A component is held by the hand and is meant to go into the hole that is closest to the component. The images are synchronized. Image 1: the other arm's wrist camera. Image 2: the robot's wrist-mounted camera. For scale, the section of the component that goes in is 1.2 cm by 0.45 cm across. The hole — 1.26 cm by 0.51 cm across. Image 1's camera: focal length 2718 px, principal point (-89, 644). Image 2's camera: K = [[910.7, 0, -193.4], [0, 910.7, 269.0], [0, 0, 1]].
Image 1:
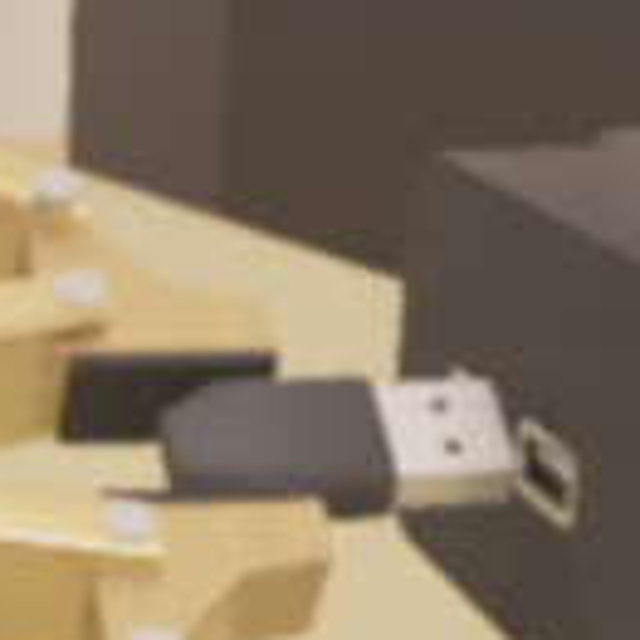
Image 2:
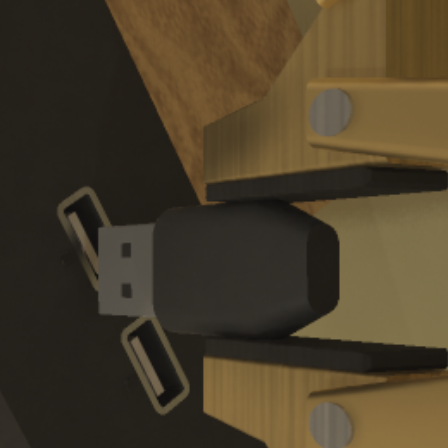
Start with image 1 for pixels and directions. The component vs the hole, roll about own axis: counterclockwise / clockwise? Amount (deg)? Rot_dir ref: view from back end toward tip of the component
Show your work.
Across its tip, its midline runs from (483, 394) to (514, 484)
Matched to the hole, that would run from (478, 422) to (518, 456)
So it's rolled about 31° clockwise
=> clockwise, 31°
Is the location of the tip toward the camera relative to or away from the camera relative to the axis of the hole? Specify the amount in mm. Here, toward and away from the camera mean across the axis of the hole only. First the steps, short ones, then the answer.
Image 1: tip at (498, 439), hole at (545, 472)
Image 2: tip at (110, 270), hole at (94, 239)
Let g be the gap along the axis, d the offset away from image 1's camera, and s the offset downward in image 1
s ≈ -3.4 mm
In image 1 it looks 4.4 mm out along the axis: 0.93 g + 0.36 d = 4.4
In image 2 it looks 4.4 mm across the axis (down is positive): 0.71 d - 0.7 s = 4.4
Solving: g = 3.6 mm, d = 2.8 mm
=> away, 2.8 mm
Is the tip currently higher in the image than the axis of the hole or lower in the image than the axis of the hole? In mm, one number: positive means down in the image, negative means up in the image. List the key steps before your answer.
Tip at (498, 439), hole at (545, 472)
Gap along the axis ≈ 3.6 mm
Pushed straight in, it lands at (534, 438)
Its miss has a component of 35.0 px up in the image
Scale that way ≈ 10.39 px/mm
Offset = 35.0 / 10.39 = 3.4 mm
=> -3.4
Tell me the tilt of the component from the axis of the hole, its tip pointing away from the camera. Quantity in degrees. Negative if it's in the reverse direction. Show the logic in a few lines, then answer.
If it were straight, the component would be seen about 70° from end-on
It's seen about 71° from end-on
Its back end leans 71 - 70 = 1° away from the camera, so its tip points toward the camera
=> -1
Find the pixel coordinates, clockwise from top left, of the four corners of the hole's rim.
(525, 429), (572, 465), (567, 517), (520, 479)
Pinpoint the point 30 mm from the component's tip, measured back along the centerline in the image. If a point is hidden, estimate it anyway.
(194, 456)
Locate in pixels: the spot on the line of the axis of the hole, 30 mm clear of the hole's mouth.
(241, 482)
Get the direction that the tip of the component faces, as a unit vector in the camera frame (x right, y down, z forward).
[0.99, -0.06, 0.11]
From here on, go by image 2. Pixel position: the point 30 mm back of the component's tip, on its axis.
(301, 269)
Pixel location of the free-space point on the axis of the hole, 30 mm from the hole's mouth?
(267, 230)
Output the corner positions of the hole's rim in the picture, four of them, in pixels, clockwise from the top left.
(62, 210), (87, 192), (125, 268), (100, 286)
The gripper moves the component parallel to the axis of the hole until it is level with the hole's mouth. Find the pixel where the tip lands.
(93, 270)
